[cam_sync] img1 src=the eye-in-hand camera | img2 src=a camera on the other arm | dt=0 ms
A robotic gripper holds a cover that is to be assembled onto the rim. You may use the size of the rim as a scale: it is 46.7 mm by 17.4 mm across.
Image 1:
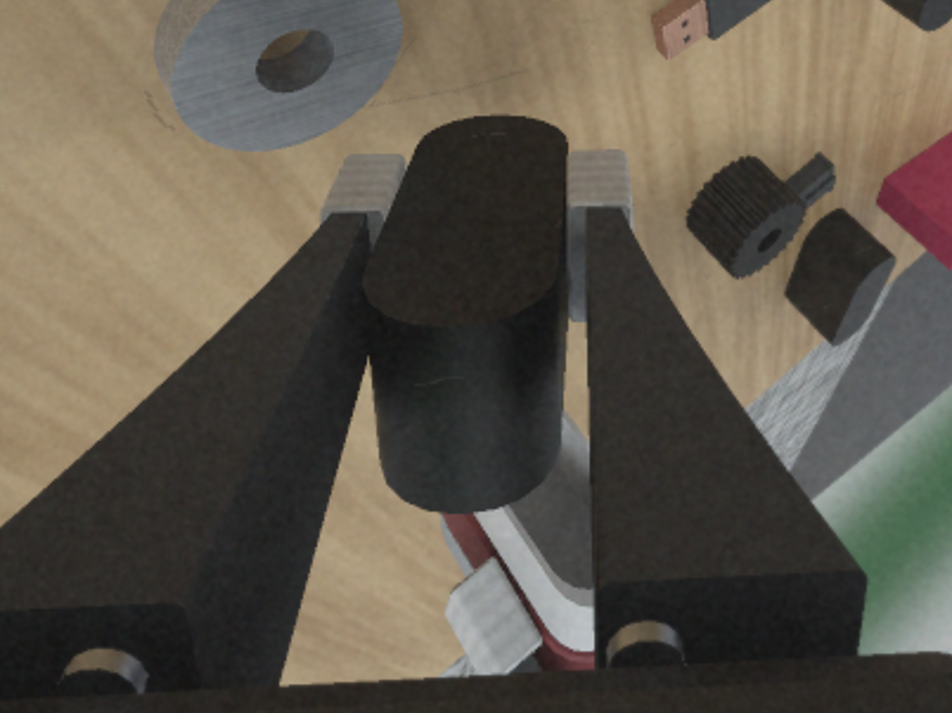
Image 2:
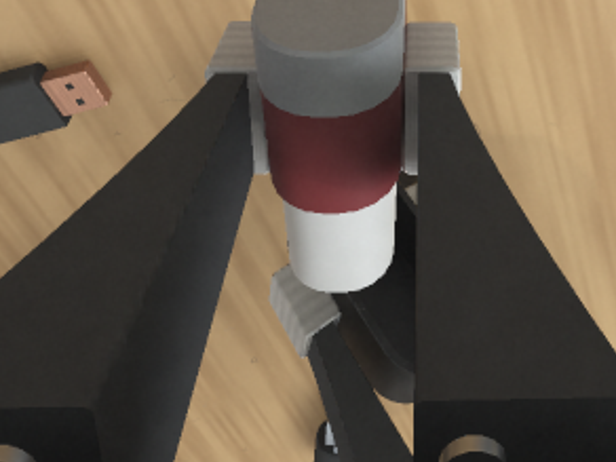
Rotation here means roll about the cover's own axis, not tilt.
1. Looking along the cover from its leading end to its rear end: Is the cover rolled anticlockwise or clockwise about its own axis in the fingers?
Anticlockwise

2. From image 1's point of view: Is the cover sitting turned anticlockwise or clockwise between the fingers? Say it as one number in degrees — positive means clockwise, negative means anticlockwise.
2

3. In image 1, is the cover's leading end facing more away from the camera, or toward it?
Away

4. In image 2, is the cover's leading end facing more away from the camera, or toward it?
Toward
